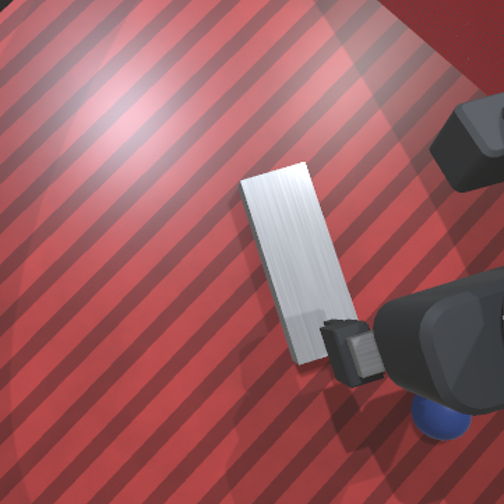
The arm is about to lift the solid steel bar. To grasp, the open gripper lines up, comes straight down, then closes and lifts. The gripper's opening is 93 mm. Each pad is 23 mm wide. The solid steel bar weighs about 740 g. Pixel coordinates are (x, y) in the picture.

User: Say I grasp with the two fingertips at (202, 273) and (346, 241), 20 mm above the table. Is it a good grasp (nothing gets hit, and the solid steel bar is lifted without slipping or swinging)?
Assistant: No
